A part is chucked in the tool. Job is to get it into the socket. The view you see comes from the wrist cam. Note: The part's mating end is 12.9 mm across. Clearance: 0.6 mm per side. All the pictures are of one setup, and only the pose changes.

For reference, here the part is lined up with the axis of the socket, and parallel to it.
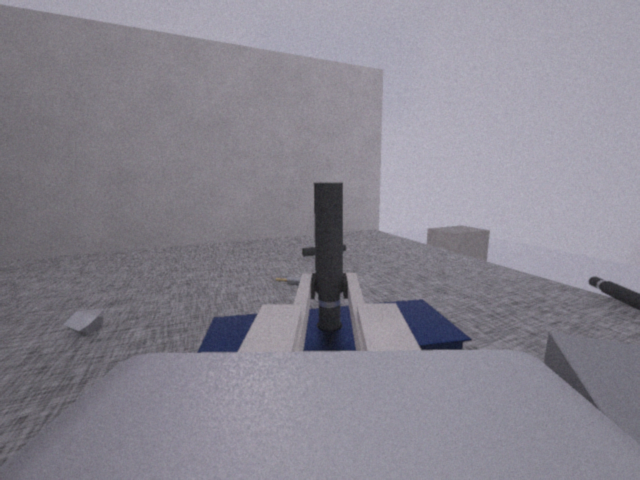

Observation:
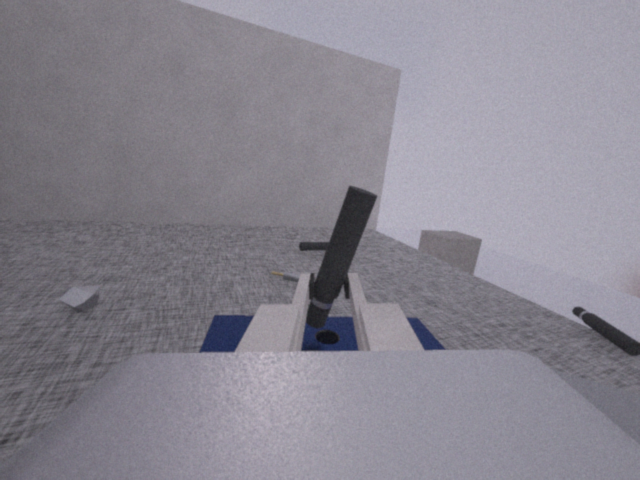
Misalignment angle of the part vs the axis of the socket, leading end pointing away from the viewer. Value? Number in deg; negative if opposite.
3.6
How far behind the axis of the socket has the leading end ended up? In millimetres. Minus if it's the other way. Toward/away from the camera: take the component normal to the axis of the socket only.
-1
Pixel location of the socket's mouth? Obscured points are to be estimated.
[327, 336]
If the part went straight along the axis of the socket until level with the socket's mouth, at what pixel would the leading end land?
[312, 335]
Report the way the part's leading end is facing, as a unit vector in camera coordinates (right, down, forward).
[-0.32, 0.90, 0.29]
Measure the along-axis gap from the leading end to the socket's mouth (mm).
9

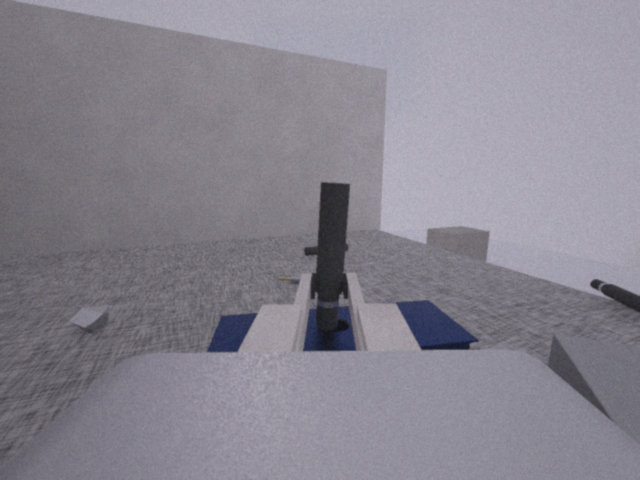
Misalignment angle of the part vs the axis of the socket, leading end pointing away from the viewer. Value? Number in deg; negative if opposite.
0.8
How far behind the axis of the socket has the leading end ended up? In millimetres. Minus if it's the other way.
-1
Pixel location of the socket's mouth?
[337, 324]
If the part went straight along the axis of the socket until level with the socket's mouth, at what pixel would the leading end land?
[326, 325]
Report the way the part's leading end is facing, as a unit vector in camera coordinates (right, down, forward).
[-0.06, 0.98, 0.21]
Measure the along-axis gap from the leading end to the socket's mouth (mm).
0

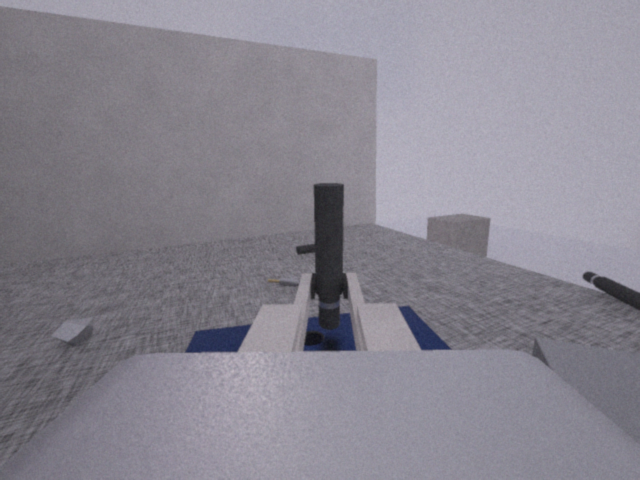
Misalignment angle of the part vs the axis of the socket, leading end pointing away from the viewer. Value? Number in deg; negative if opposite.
3.6
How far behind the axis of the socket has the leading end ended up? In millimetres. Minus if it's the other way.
5
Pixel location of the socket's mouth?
[311, 337]
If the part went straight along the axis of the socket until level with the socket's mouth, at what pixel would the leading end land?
[329, 332]
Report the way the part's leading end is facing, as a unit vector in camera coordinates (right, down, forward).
[0.00, 0.96, 0.29]
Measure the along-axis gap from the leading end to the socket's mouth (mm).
6

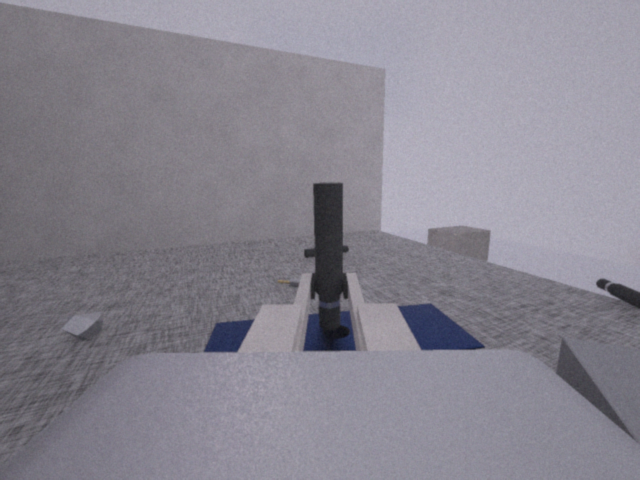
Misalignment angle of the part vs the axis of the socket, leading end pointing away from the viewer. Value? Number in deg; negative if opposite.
2.2
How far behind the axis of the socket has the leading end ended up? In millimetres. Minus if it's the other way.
7
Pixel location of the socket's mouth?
[336, 331]
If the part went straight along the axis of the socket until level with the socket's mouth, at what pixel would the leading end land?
[329, 325]
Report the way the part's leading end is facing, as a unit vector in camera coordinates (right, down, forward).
[0.01, 0.97, 0.23]
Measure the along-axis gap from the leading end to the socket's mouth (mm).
0
